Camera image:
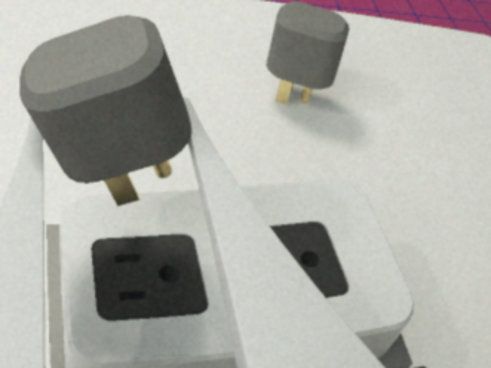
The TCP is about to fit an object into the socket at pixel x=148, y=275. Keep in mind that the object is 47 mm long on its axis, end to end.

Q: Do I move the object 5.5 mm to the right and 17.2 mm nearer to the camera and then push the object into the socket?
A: Not yet. Tilt the object's upper end 21 degrees to the right and 7 degrees further from the camera, pivoting on its leading end. Then make that move, and push it straight in.
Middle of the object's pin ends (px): [144, 179]
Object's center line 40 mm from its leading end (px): [95, 75]
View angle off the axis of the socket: 35 degrees
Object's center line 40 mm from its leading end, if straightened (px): [159, 61]
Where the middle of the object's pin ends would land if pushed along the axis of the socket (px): [137, 225]
